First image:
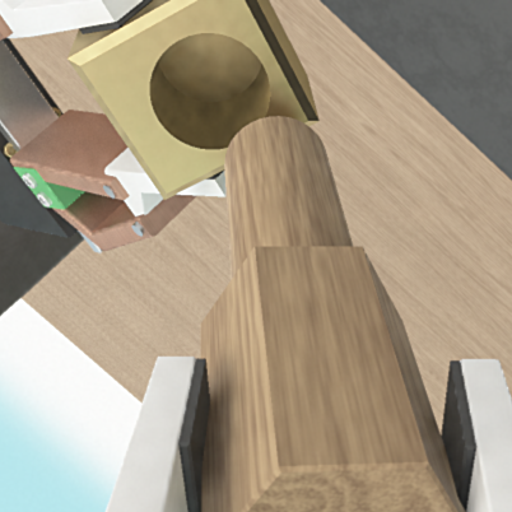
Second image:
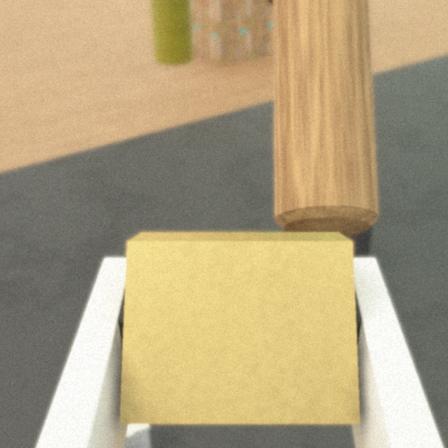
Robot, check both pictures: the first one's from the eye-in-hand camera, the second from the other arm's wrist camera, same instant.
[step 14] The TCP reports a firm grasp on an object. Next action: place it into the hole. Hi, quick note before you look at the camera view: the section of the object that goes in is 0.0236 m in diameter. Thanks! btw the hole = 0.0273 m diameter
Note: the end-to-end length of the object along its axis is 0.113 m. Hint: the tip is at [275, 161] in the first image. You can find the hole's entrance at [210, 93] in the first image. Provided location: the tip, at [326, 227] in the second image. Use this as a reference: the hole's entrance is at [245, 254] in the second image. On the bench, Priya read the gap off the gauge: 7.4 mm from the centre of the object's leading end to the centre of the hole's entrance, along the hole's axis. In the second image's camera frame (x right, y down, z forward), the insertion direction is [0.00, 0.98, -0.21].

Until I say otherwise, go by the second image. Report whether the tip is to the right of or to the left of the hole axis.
right
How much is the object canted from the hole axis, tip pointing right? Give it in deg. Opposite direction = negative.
0
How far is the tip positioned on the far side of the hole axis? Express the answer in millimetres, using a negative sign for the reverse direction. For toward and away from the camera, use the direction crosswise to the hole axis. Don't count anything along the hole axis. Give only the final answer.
7.9
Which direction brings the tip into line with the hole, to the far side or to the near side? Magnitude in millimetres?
near side, 7.9 mm
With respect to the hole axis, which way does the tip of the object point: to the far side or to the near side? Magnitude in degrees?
near side, 1 degree
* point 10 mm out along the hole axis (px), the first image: [210, 110]
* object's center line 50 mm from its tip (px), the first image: [295, 279]
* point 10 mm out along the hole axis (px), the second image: [245, 209]
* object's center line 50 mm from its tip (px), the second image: [321, 31]
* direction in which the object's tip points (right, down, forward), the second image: [-0.01, 0.98, -0.22]
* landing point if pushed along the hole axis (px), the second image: [327, 259]
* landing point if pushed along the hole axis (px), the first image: [273, 148]
